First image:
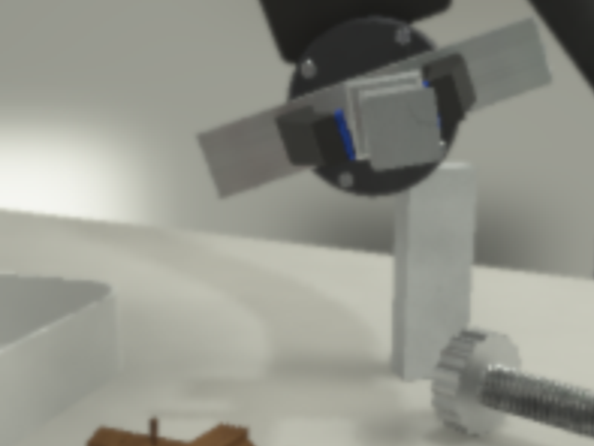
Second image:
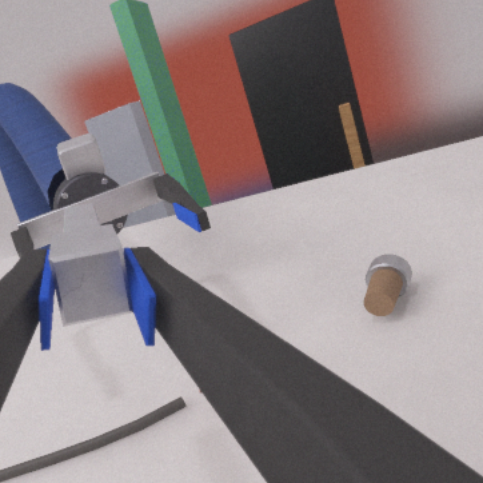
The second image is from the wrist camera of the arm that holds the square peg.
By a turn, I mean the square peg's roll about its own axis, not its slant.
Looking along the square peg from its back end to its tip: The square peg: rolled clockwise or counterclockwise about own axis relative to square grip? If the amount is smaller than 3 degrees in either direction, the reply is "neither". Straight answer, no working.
Counterclockwise
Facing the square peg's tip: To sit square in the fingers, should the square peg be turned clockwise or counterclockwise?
Counterclockwise
